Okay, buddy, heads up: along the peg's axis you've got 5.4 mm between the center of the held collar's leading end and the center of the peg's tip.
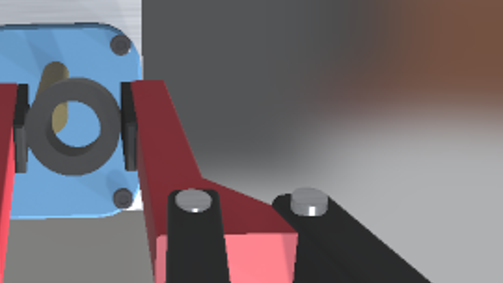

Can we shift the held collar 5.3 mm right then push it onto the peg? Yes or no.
No. That move goes the wrong way. Swing the held collar's rear end 4.8° right and 3.3° down in the image, pivoting on its leading end. Shift the held collar 5.3 mm left. Then guide it straight on.
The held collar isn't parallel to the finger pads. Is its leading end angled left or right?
right
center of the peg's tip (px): (48, 116)
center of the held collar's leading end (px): (77, 121)
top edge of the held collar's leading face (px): (77, 77)
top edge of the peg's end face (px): (48, 97)
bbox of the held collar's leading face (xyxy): [33, 77, 121, 164]
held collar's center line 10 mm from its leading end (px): (72, 128)
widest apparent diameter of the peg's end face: 38 px
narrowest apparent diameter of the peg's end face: 37 px
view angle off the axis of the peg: 10.0°
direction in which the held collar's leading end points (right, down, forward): [0.10, -0.04, 0.99]
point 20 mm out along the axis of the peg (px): (45, 137)
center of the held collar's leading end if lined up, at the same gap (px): (48, 121)
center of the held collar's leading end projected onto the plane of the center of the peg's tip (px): (77, 116)
